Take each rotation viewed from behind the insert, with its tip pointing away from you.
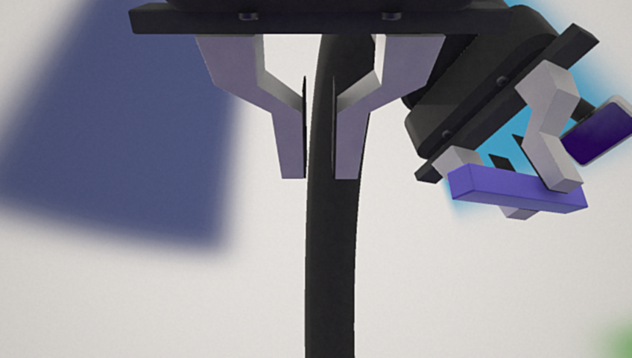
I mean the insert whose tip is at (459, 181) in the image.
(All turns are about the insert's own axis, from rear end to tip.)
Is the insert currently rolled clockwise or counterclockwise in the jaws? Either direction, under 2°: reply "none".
counterclockwise
